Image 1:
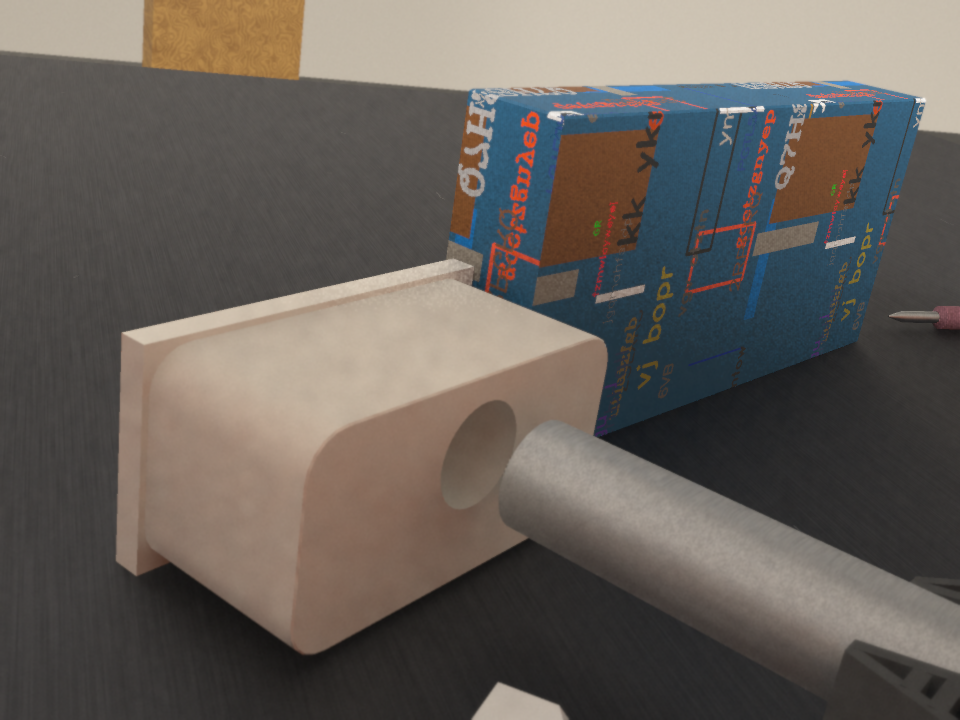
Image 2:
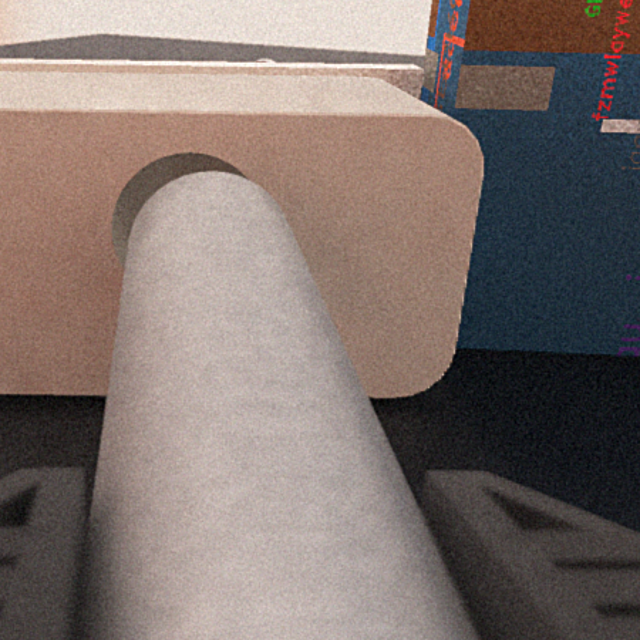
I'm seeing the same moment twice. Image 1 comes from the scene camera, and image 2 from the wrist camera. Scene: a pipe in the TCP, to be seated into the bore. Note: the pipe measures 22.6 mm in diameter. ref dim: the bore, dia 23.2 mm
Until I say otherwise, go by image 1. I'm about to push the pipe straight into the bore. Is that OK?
No. Shift the pipe 1.5 mm down in the image and 1.9 mm towards the camera. Then push it straight in.
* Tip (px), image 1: (536, 474)
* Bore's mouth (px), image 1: (479, 455)
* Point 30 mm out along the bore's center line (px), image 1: (606, 518)
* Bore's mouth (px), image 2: (188, 229)
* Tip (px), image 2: (210, 253)
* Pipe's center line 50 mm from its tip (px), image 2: (234, 425)
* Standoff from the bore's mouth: 12.2 mm
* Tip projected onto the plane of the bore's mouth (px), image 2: (204, 228)
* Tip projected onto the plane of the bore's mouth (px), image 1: (487, 450)
